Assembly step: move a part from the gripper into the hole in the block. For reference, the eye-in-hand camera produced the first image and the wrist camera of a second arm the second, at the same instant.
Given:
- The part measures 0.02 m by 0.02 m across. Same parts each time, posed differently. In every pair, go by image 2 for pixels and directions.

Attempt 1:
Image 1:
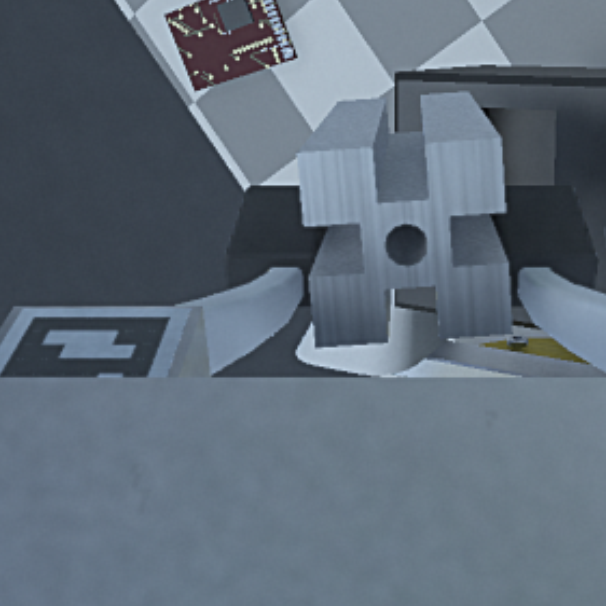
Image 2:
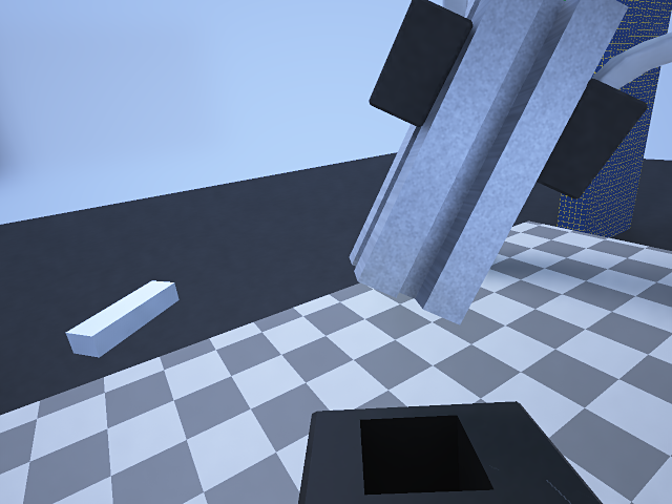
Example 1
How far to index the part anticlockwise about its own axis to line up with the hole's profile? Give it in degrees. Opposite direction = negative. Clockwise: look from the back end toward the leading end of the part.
-4
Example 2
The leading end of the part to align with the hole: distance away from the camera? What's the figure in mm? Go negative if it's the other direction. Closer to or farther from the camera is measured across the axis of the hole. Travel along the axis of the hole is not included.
-4.8
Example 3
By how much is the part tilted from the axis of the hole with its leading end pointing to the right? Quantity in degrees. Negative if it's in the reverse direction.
-28
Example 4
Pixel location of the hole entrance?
(417, 449)

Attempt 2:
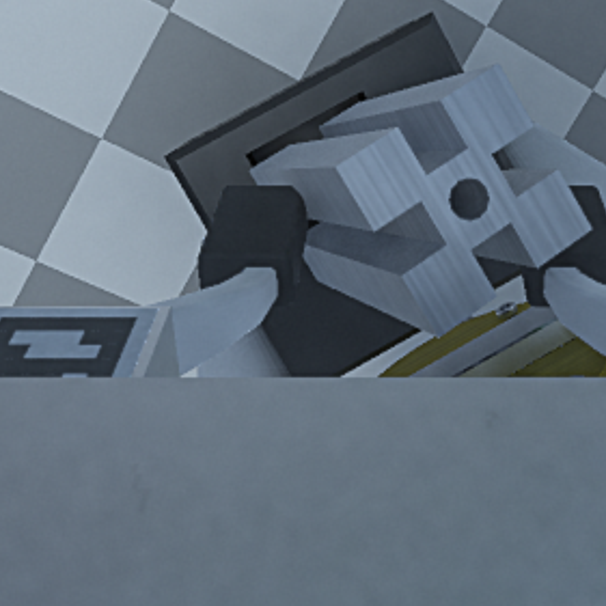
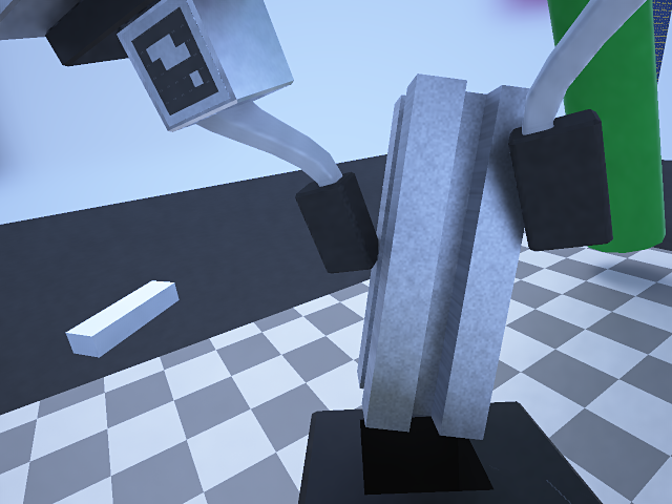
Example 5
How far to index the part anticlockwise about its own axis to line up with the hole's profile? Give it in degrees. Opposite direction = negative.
-2
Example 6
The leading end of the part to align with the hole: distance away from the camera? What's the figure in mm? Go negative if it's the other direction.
0.5
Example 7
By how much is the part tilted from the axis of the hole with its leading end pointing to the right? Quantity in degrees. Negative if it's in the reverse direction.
-11
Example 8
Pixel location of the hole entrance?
(417, 449)

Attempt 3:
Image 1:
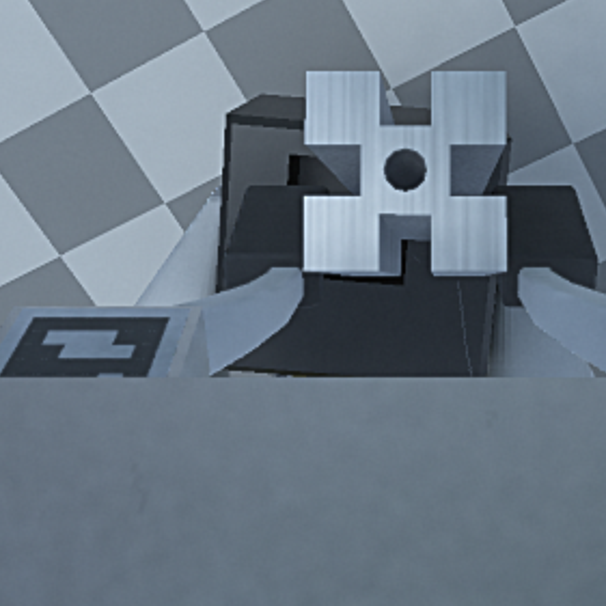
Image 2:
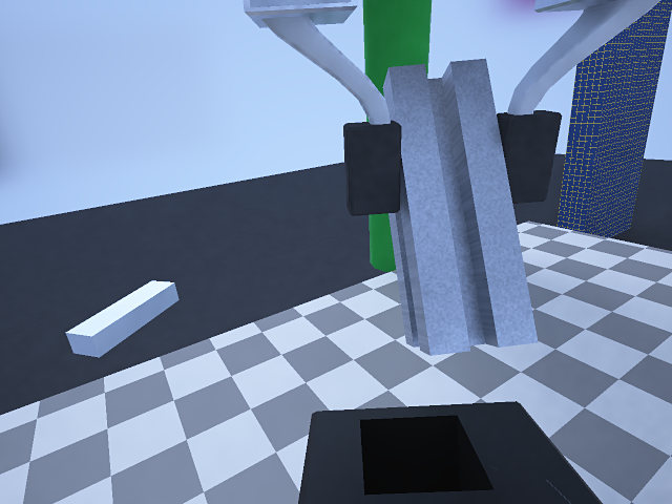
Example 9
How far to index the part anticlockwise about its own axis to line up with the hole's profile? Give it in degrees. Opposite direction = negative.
-5
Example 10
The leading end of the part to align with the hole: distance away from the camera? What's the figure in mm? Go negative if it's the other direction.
-8.9
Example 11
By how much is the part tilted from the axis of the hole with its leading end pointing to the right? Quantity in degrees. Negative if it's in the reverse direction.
6
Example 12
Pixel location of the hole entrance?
(417, 449)

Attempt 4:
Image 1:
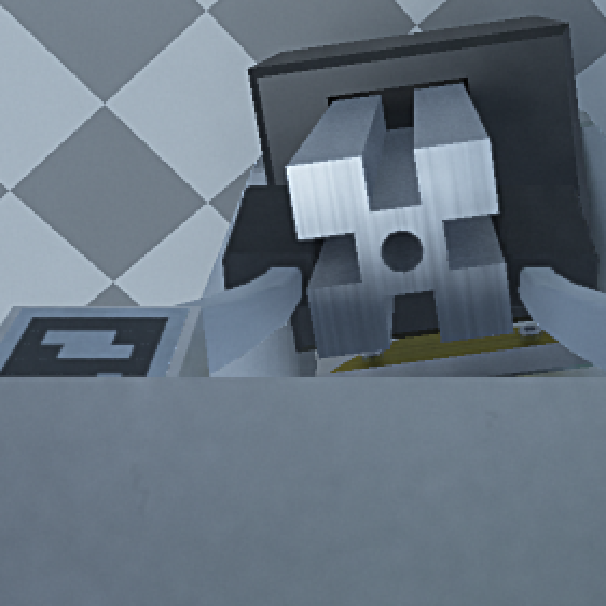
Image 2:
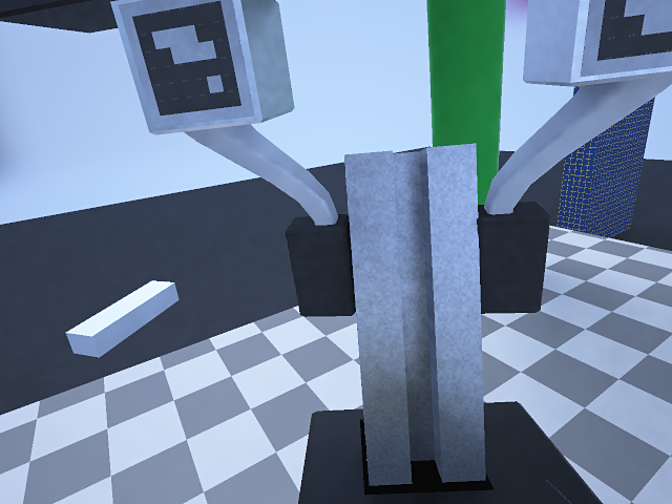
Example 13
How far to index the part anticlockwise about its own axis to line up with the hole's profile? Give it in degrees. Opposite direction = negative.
0
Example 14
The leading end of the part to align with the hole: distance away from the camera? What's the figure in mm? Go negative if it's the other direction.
-0.2
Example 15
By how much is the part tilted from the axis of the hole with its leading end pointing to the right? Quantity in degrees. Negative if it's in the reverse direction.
0
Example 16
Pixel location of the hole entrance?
(417, 449)

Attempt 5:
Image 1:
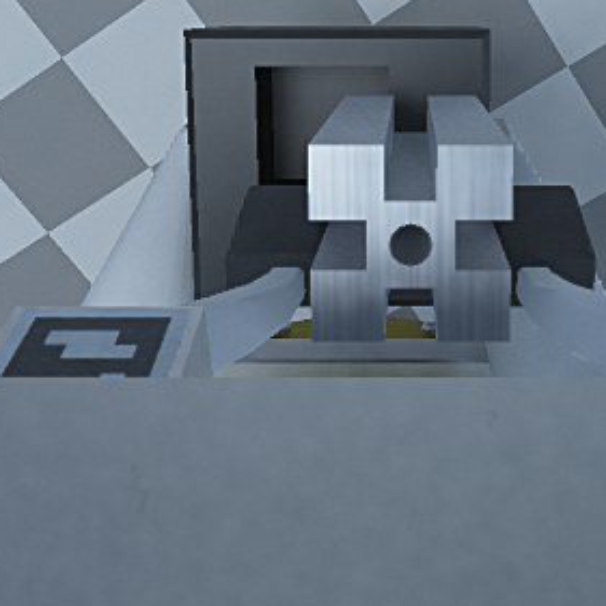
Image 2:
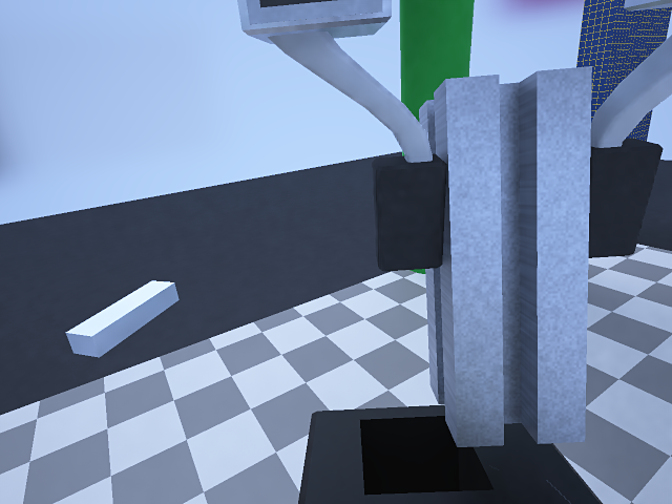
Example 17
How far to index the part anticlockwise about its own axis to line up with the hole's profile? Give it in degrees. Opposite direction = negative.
0
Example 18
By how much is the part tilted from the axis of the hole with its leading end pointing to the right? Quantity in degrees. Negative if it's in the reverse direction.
0
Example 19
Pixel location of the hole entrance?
(417, 449)
